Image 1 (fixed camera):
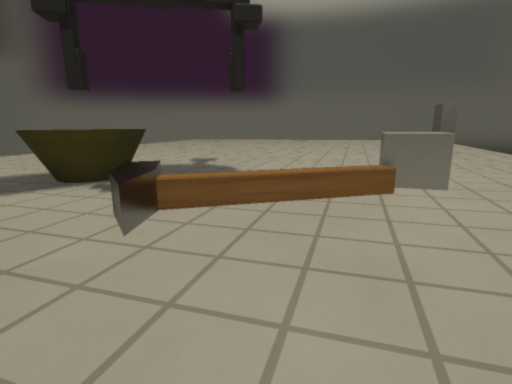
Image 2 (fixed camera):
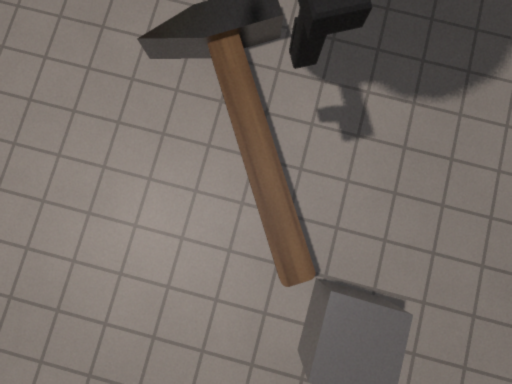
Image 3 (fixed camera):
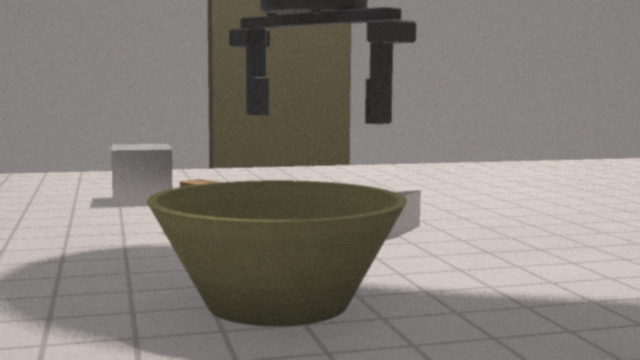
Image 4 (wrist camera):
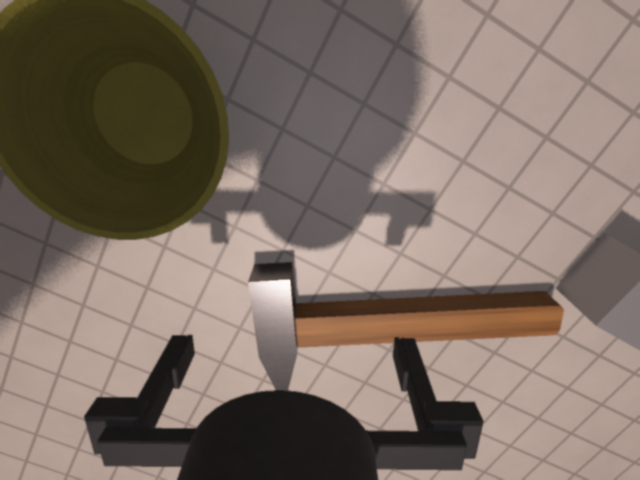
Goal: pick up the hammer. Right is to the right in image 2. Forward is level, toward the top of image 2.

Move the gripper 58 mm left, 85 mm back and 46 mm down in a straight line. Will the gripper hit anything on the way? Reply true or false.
false
